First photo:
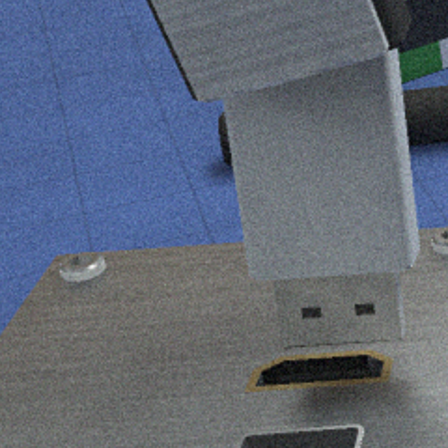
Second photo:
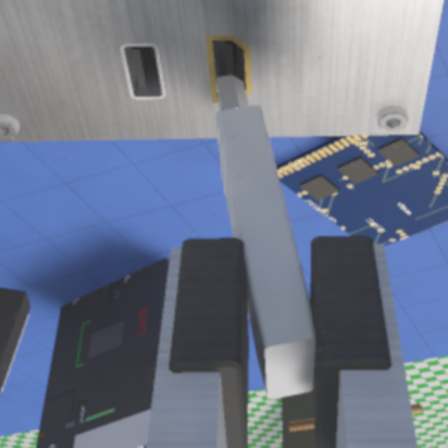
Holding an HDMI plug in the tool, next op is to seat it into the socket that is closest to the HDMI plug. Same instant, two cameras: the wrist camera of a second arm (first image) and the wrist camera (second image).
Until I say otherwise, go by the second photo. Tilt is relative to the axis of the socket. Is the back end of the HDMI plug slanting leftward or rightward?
It slants rightward.
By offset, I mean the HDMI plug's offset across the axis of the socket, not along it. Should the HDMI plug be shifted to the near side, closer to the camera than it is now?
Yes
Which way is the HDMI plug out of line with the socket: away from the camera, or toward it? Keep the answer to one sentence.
It is out of line away from the camera.
